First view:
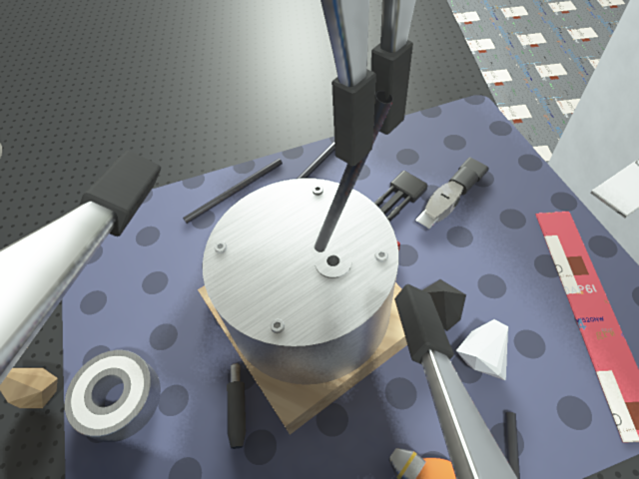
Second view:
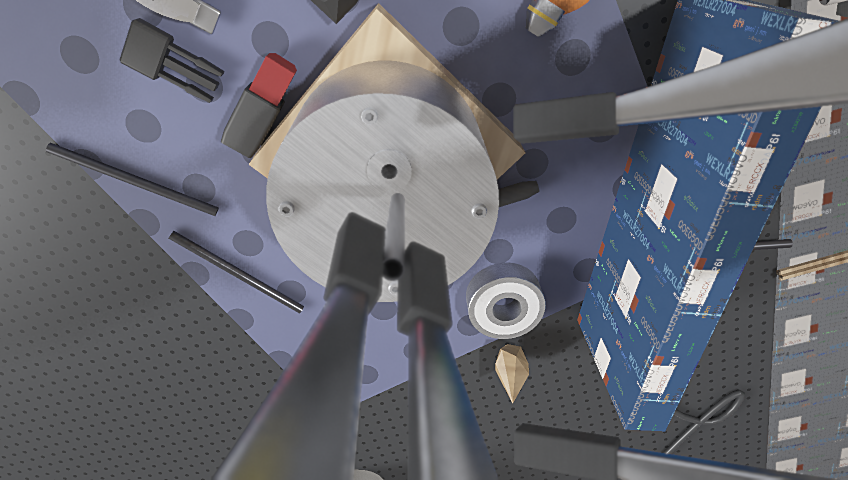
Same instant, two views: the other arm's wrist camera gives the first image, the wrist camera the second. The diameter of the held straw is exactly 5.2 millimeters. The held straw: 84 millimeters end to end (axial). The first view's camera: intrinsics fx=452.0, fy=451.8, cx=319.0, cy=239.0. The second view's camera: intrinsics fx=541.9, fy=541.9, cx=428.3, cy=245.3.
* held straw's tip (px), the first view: (319, 247)
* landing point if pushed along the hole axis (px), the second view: (398, 182)
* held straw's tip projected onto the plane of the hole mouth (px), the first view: (322, 265)
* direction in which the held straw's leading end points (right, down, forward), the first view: [-0.21, 0.50, 0.84]
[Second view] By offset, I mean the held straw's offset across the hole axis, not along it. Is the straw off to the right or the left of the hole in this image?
The right
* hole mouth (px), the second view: (389, 171)
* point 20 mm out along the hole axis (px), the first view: (331, 235)
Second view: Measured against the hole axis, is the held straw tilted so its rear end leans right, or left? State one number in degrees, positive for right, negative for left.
-1
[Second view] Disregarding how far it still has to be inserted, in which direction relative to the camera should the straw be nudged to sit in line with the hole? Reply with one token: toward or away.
toward
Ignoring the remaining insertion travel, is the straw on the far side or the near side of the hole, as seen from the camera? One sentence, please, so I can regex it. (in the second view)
It is on the far side.
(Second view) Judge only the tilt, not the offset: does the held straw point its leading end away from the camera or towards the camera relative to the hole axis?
away
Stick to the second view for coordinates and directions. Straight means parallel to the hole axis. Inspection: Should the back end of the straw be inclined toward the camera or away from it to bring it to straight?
The back end should be inclined 16° away from the camera.
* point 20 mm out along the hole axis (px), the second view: (387, 194)
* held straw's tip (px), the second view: (397, 200)
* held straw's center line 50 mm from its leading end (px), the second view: (395, 232)
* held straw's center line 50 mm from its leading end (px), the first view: (351, 174)
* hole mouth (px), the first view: (333, 260)
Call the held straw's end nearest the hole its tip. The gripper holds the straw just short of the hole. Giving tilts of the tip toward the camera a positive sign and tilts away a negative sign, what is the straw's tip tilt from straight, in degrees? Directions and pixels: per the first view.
-5°
